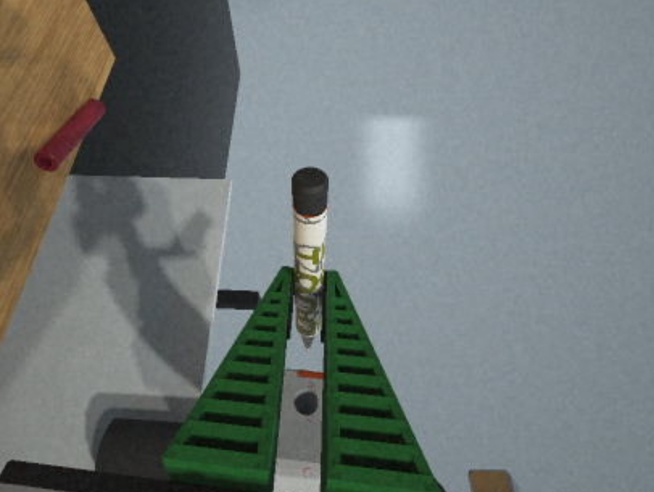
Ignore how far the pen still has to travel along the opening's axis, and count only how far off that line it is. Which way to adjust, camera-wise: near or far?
Near.
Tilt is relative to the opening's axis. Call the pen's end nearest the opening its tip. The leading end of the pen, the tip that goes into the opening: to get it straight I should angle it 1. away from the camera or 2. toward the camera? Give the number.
2
